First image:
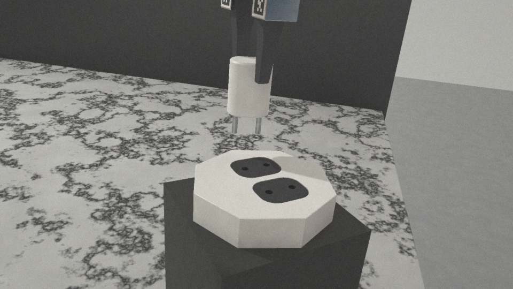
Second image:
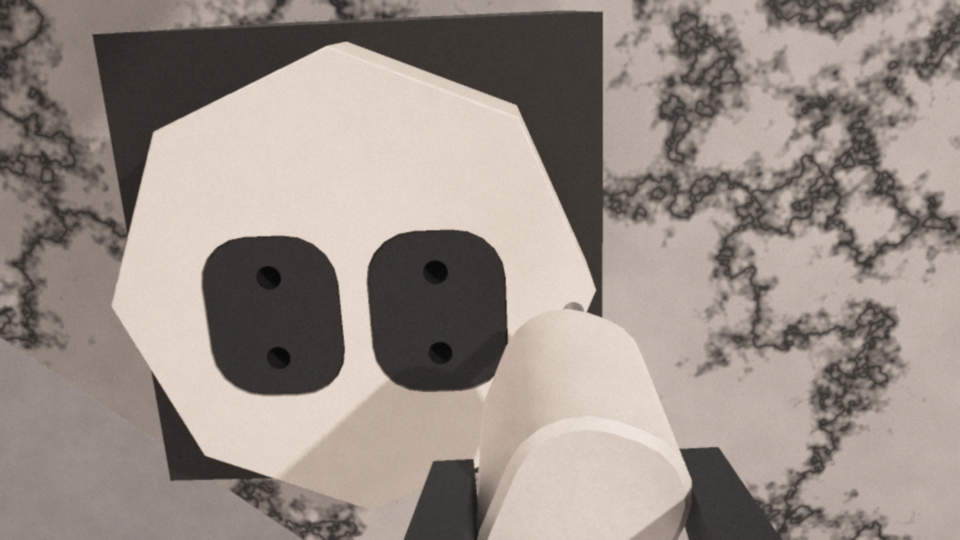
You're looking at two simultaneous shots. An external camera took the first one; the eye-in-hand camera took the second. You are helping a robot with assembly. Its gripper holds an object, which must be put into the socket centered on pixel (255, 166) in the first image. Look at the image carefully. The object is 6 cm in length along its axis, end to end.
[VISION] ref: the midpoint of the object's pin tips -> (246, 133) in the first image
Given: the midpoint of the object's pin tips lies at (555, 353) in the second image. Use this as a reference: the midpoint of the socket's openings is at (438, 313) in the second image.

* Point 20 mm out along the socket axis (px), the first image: (257, 143)
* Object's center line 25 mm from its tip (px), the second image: (564, 411)
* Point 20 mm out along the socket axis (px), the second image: (430, 348)
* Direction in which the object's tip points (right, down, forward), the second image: [0.03, -0.30, 0.95]
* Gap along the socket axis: 17.9 mm
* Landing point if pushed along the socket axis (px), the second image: (550, 321)
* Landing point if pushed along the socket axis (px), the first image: (244, 153)

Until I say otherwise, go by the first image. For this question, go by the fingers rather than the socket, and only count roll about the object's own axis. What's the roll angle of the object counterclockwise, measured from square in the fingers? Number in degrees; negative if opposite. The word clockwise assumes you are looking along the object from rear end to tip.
-25

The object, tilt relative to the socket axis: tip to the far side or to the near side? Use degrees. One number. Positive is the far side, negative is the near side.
0

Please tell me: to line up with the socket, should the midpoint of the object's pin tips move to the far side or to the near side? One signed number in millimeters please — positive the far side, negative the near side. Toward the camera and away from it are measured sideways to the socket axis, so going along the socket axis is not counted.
-22.8

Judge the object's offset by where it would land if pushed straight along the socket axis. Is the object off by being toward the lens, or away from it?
Away from the lens, 22.8 mm.

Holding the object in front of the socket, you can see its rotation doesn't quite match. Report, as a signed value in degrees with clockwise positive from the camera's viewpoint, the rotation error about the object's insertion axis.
+22 degrees

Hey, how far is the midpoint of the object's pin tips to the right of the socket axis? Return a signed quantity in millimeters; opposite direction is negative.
-9.9

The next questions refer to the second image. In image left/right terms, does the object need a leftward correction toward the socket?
Yes

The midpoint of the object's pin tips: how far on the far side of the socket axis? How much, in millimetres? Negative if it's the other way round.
1.3

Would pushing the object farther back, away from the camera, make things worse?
Yes
